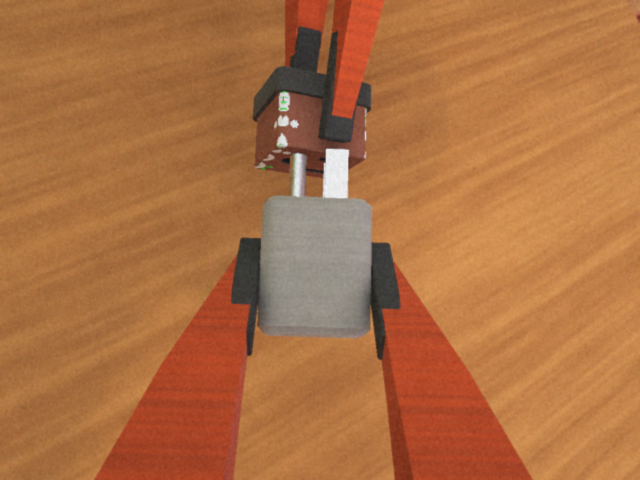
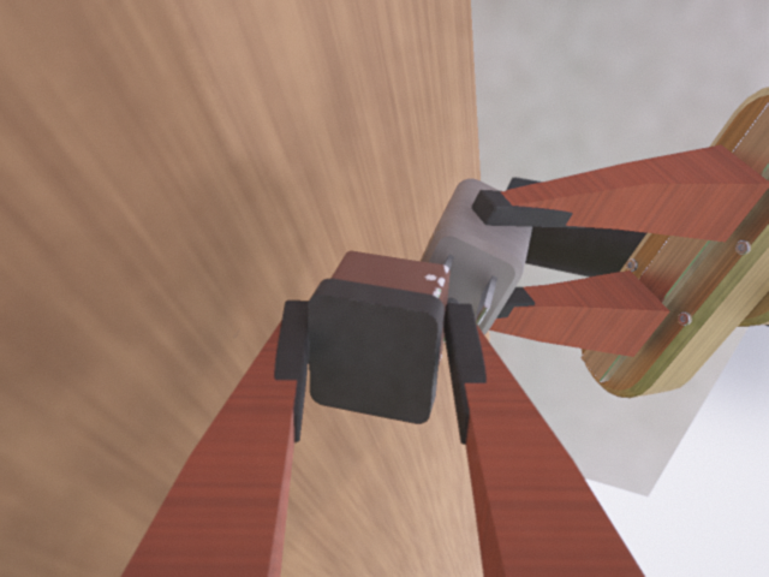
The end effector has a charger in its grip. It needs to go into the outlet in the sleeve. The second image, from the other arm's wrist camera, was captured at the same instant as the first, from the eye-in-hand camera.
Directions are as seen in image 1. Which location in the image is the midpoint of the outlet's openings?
(308, 163)
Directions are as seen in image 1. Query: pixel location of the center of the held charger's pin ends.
(318, 155)
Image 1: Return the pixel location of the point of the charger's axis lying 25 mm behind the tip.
(315, 238)
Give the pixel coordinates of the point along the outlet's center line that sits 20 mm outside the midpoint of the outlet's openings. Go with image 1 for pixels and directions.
(306, 225)
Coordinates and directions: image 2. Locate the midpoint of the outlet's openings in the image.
(394, 306)
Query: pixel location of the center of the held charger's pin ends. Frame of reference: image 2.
(450, 319)
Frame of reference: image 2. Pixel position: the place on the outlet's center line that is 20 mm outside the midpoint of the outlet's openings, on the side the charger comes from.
(411, 268)
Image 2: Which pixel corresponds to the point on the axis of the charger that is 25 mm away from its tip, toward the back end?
(466, 271)
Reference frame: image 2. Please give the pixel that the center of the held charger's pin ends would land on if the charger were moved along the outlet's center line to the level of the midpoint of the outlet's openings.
(449, 322)
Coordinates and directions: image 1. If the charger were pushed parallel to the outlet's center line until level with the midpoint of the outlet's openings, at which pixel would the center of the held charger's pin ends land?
(318, 149)
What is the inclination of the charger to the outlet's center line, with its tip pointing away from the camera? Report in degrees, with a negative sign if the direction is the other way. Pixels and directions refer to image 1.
1
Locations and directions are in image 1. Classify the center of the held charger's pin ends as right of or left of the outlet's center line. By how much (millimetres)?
3.0 mm right
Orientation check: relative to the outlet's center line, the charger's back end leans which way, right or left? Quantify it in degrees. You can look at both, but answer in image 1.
0 deg
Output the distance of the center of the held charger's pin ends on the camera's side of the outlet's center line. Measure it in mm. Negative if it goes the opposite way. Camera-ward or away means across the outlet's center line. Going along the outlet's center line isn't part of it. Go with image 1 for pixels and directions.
14.0
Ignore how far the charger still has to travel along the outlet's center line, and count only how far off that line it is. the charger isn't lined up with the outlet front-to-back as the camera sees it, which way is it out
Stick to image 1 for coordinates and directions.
forward, toward the camera
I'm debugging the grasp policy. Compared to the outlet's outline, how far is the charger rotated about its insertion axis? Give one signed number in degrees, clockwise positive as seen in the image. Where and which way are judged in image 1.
-20°
